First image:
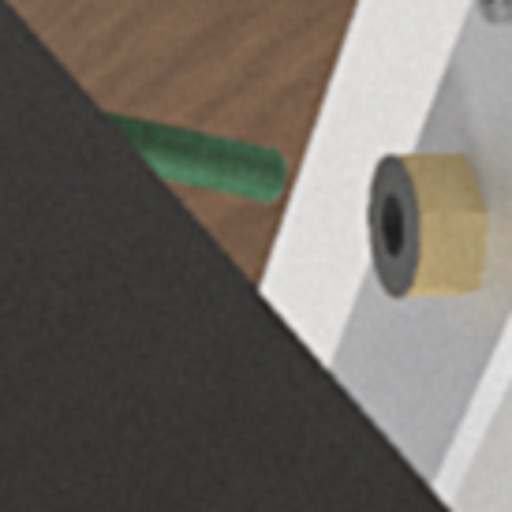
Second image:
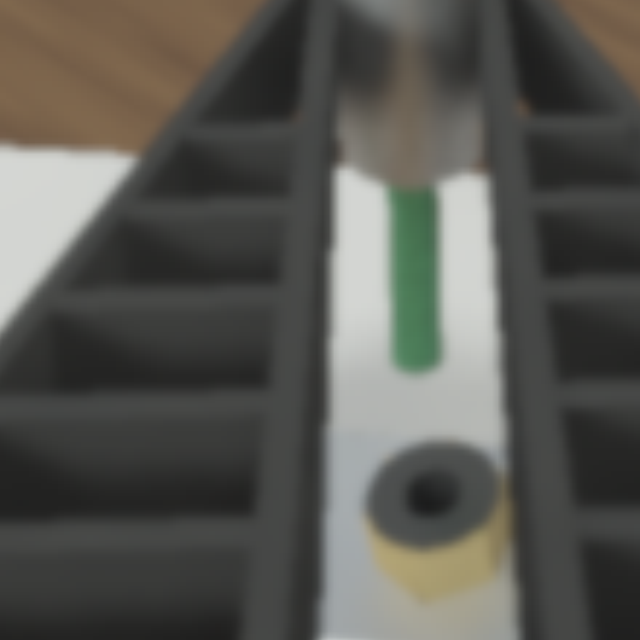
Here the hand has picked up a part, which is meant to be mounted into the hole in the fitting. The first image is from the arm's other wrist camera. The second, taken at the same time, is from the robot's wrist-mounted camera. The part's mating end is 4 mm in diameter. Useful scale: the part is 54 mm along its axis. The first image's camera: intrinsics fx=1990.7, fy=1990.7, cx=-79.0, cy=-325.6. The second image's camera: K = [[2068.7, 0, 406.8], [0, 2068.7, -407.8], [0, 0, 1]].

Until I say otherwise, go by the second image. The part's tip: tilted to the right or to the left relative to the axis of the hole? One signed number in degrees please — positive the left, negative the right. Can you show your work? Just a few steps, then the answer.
Tip at (417, 364)
20 mm back along its center line: (411, 124)
If it were straight, that would be at (367, 147)
The difference has a component of 47.9 px to the right
At about 14.15 px/mm, that's 47.9 / 14.15 = 3.4 mm
Its tail end leans asin(3.4 / 20) = 10° that way, so its tip points to the left
So: 10
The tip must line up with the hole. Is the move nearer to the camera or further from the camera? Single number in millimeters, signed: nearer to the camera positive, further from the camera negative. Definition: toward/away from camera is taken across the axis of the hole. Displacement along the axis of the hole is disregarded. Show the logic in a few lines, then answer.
The second image: tip at (417, 364), hole at (432, 493)
The first image: tip at (280, 177), hole at (393, 225)
Let g be the gap along the axis, d the offset away from the second image's camera, and s the offset to the right in the second image
s ≈ 1.0 mm
In the second image it looks 8.8 mm out along the axis: 0.7 g + 0.72 d = 8.8
In the first image it looks 8.0 mm out along the axis: 0.93 g + 0.33 d - 0.15 s = 8.0
Solving: g = 6.8 mm, d = 5.7 mm
So: 5.7
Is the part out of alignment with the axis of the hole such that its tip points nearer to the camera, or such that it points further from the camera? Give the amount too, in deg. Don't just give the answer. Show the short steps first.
If it were straight, the part would be seen about 47° from end-on
It's seen about 53° from end-on
Its tail end leans 53 - 47 = 6° further from the camera, so its tip points nearer to the camera
So: 6° nearer
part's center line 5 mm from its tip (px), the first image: (215, 162)
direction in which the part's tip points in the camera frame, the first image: [0.97, 0.23, 0.08]
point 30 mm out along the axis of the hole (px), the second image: (356, 164)
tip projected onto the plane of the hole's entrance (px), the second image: (432, 431)
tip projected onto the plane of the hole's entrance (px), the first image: (366, 178)
